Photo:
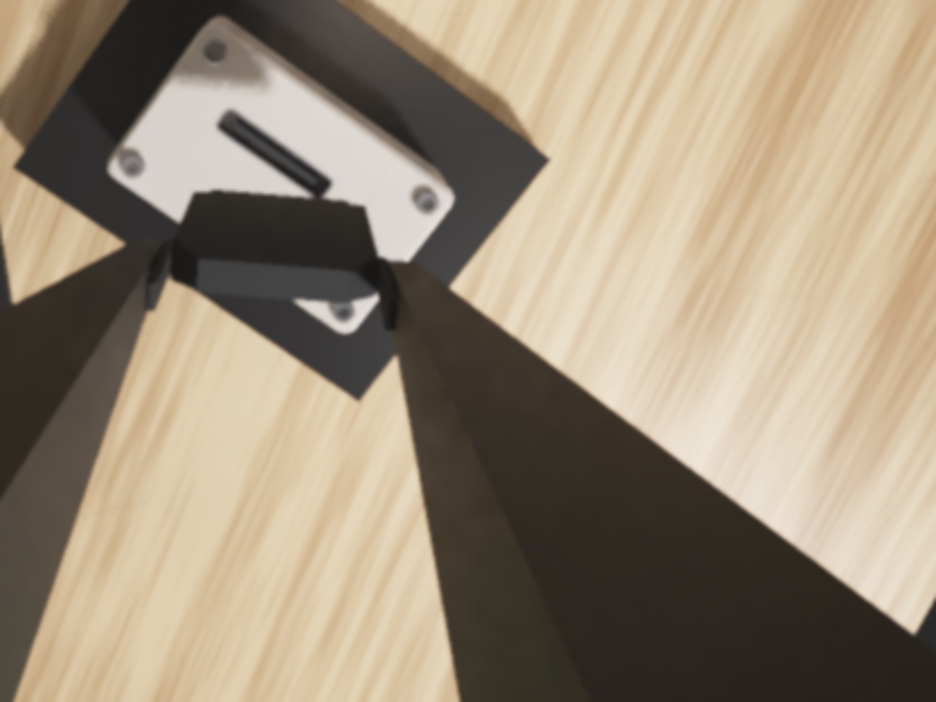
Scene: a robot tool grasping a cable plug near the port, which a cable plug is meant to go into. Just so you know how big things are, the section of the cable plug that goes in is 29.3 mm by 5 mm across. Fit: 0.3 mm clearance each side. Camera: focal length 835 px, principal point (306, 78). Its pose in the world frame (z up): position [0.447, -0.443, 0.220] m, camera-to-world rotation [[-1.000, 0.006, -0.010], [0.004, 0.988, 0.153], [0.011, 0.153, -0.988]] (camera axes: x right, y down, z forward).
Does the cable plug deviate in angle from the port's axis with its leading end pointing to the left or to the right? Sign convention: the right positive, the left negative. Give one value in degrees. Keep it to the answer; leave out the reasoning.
0

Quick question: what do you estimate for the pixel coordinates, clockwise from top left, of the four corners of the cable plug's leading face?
(208, 188), (351, 199), (348, 223), (206, 211)

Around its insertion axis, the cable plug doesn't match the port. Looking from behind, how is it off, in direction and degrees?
Counter-clockwise by 31°

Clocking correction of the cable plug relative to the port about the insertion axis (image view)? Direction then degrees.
CW 31 deg

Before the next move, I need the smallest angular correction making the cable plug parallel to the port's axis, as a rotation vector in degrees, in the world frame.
[0, 0, 0]

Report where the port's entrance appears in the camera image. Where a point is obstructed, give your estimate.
(275, 154)

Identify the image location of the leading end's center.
(278, 205)

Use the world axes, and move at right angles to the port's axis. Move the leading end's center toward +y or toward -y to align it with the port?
-y

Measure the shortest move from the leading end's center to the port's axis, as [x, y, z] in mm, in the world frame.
[1.3, -4.9, 0.0]

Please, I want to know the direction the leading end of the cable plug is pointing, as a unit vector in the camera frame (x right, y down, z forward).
[-0.01, -0.15, 0.99]

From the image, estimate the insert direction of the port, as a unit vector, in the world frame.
[0.00, 0.00, -1.00]

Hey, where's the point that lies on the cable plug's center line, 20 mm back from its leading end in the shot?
(276, 239)

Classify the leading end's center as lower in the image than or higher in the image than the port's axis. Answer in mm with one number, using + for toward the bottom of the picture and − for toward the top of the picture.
4.9

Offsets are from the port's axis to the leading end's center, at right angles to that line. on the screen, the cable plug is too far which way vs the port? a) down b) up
a

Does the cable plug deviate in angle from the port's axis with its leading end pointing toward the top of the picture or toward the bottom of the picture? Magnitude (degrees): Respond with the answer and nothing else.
0°

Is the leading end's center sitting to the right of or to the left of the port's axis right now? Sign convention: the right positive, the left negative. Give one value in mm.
1.3

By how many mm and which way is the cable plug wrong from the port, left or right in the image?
1.3 mm right
